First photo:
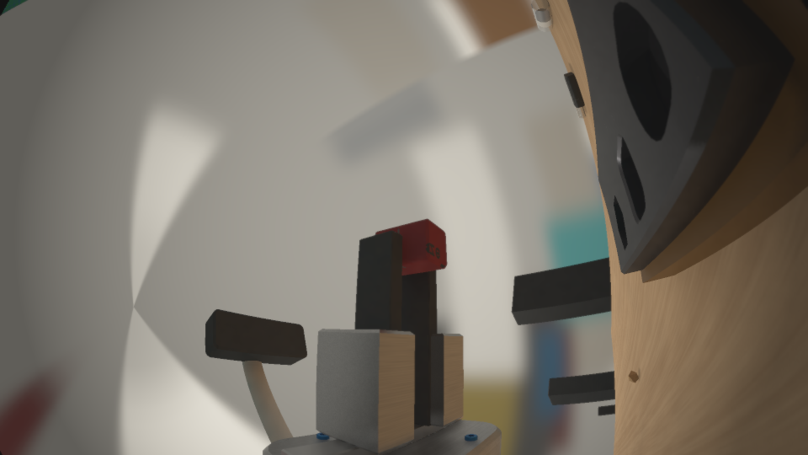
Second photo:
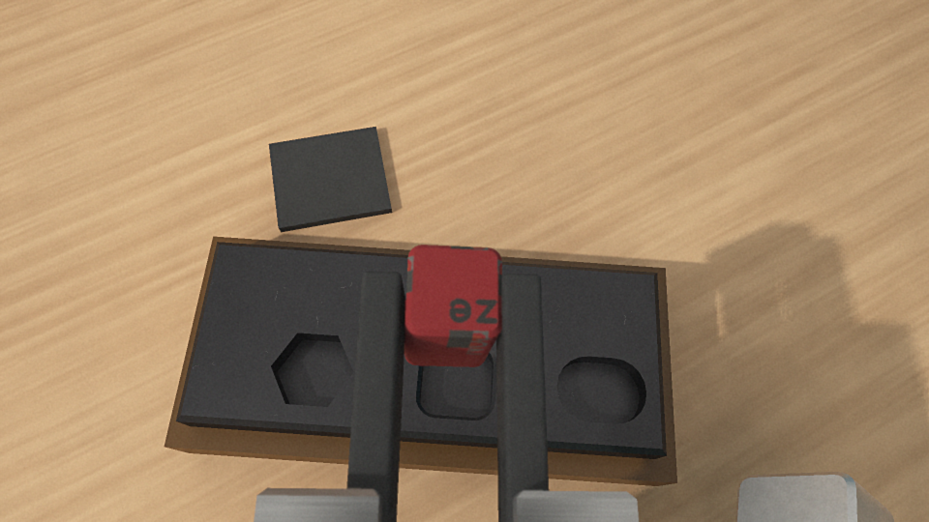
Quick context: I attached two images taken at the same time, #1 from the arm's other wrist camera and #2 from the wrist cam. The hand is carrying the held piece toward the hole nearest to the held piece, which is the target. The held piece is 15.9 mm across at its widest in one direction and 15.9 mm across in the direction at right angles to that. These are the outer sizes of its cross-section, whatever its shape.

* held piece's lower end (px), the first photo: [438, 243]
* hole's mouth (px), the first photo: [630, 180]
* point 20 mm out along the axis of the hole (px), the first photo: [569, 196]
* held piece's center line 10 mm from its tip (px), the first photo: [414, 248]
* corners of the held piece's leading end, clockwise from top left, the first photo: [428, 219], [445, 232], [447, 266], [429, 257]
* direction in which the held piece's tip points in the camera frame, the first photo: [0.84, -0.20, -0.50]
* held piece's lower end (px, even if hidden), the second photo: [445, 327]
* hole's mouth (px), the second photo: [456, 379]
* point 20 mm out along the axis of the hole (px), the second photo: [457, 364]
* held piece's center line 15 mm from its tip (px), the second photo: [451, 305]
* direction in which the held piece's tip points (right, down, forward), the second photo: [-0.09, 0.37, 0.93]
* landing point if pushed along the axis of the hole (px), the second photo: [446, 391]
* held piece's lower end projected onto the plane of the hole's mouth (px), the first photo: [633, 195]
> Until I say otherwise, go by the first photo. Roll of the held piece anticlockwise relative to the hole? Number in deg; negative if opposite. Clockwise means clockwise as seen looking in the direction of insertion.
3
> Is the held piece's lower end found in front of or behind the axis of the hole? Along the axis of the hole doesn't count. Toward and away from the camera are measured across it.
behind
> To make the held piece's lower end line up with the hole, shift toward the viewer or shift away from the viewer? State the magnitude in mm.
1.3 mm toward
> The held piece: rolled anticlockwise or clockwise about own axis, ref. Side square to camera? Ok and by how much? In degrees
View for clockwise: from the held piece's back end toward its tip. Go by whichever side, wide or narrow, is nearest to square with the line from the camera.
22° anticlockwise
